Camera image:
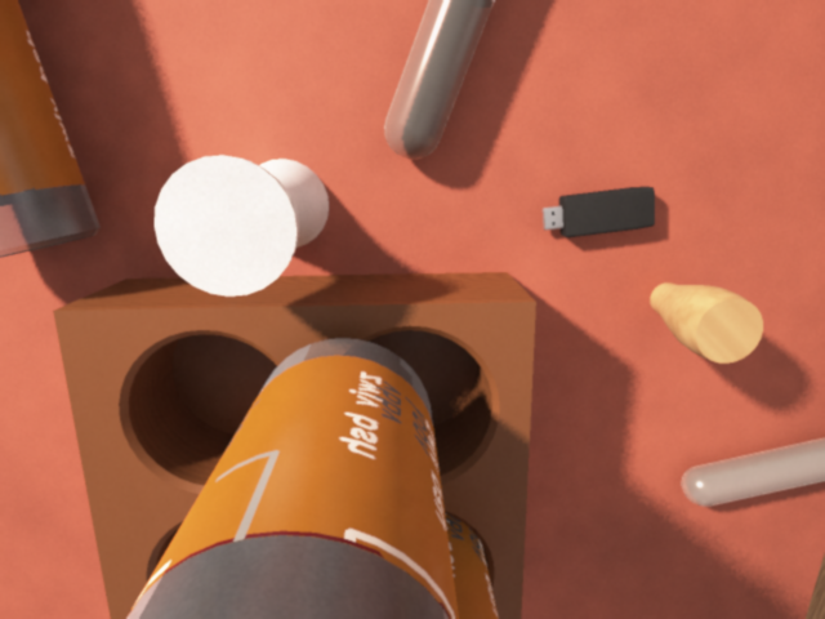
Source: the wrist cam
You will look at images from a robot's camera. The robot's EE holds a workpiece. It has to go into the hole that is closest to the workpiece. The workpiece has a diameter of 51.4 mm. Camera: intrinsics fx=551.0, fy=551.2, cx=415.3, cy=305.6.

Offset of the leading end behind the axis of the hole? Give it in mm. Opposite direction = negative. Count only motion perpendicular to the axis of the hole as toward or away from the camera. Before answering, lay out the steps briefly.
Leading end at (345, 417), hole at (410, 411)
Gap along the axis ≈ 7.2 mm
Pushed straight in, it lands at (347, 406)
Its miss has a component of 0.7 px toward the viewer
Scale that way ≈ 2.92 px/mm
Offset = 0.7 / 2.92 = 0.2 mm
Final answer: -0.2
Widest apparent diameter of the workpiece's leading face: 158 px
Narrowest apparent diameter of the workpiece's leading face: 143 px
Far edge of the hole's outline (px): (404, 484)
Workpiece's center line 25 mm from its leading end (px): (337, 461)
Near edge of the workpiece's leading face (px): (350, 343)
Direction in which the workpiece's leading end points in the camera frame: [-0.03, -0.26, 0.97]
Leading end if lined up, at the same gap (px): (411, 422)
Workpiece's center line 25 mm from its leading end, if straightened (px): (337, 461)
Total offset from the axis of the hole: 19.8 mm
